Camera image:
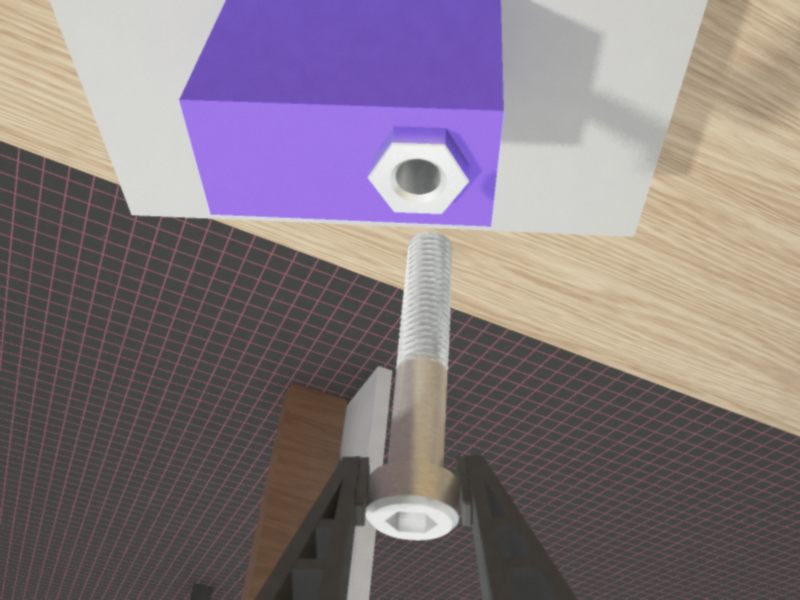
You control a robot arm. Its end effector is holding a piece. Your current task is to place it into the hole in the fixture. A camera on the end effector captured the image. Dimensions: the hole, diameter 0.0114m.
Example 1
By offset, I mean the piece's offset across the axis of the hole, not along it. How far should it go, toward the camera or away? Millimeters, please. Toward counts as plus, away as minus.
-2 mm

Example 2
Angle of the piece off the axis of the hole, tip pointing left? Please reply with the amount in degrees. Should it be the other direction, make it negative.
0.0

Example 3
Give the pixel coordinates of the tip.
[430, 246]

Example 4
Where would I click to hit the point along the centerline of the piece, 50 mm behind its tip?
[416, 445]

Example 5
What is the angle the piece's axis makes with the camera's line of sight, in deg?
44.8°

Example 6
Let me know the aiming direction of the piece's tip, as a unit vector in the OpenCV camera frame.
[0.07, -0.75, 0.65]

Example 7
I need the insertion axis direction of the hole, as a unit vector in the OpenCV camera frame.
[0.07, -0.75, 0.65]

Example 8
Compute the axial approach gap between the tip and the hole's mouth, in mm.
24 mm

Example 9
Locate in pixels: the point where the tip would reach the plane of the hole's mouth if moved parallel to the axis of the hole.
[435, 175]

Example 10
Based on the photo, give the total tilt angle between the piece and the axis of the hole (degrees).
0.0°
